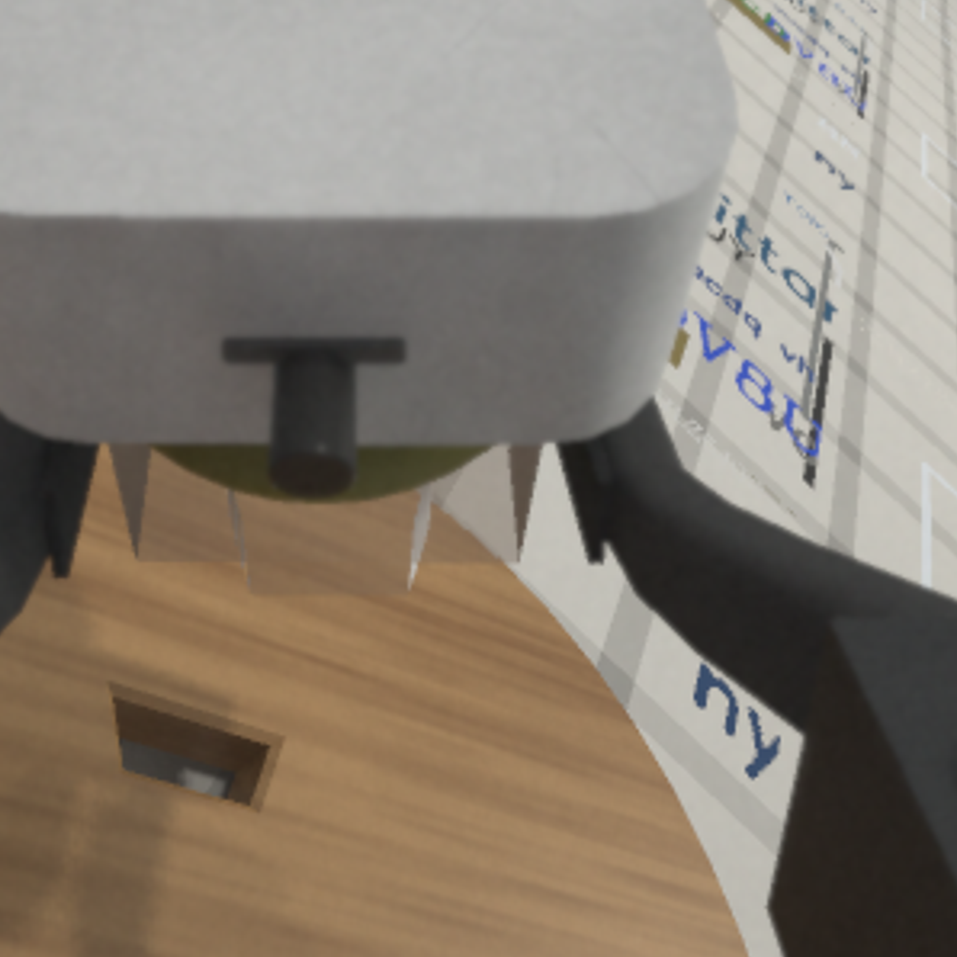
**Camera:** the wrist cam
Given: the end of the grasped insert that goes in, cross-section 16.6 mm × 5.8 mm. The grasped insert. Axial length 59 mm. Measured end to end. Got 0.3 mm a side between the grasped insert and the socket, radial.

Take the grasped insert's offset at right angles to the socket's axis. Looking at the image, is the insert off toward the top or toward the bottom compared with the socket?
It's off toward the top of the image.
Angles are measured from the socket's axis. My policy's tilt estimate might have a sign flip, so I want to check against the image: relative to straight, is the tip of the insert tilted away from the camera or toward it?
The tip is tilted away from the camera.
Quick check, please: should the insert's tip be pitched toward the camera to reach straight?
Yes
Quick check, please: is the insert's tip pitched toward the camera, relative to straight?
No
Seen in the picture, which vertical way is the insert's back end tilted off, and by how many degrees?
Up, 20.5°
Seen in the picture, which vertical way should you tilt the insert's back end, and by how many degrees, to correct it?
Down, 20.5°
